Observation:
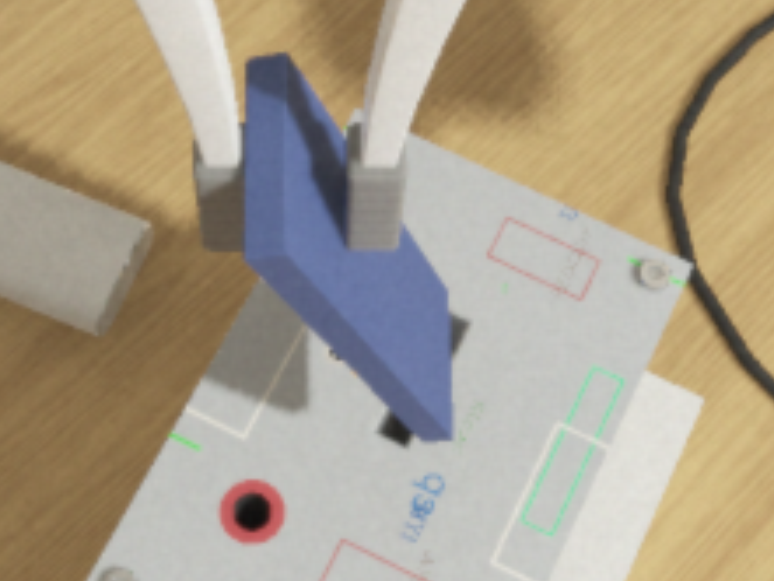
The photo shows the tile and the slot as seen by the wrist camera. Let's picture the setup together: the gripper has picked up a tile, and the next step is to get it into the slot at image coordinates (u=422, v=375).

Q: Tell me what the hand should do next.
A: Tilt the tile's top 18° right and 5° away from the camera, pivoting on its tip. Turn it 28° clockwise, as seen from its top. Shift the tile 2 mm left and 6 mm away from the camera. Then push it straight in.
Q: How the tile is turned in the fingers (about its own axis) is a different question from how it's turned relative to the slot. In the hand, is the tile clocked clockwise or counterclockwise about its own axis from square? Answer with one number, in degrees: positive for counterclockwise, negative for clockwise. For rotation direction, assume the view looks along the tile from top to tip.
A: 0
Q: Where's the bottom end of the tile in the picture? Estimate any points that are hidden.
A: [436, 365]
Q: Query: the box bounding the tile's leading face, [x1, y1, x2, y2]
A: [418, 290, 454, 443]
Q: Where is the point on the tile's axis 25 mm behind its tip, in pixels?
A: [394, 314]
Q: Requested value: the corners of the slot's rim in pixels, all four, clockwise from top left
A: [439, 306], [469, 321], [405, 446], [374, 431]
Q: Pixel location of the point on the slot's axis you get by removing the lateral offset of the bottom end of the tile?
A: [435, 325]
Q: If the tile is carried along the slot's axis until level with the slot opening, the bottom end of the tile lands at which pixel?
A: [423, 412]
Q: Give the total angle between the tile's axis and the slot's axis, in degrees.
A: 18
